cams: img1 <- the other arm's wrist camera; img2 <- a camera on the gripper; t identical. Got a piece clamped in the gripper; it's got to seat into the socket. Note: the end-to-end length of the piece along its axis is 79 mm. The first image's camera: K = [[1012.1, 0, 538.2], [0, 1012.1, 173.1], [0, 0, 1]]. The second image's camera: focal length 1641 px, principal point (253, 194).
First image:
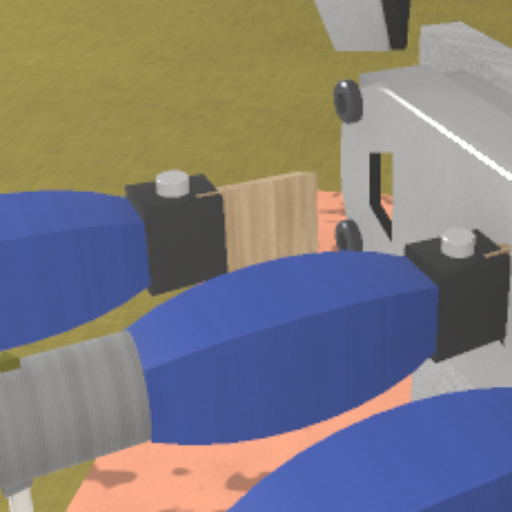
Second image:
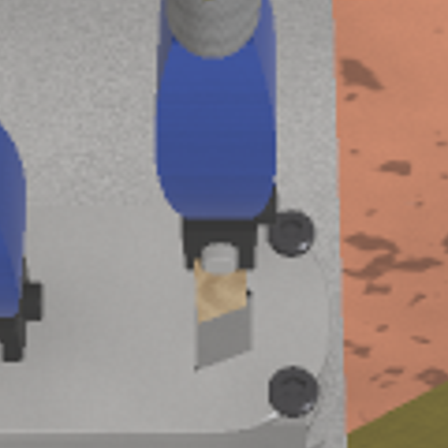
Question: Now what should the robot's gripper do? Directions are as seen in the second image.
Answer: It's lined up and straight, so guide it straight in.
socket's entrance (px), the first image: (380, 188)
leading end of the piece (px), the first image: (309, 204)
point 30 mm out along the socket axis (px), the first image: (183, 231)
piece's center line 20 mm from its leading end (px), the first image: (171, 233)
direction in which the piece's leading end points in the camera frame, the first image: [0.82, -0.19, 0.55]
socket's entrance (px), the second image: (224, 320)
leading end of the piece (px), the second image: (222, 280)
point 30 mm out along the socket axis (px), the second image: (220, 209)
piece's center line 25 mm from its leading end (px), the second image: (219, 180)
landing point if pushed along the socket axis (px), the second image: (224, 320)
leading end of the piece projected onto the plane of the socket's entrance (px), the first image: (380, 188)
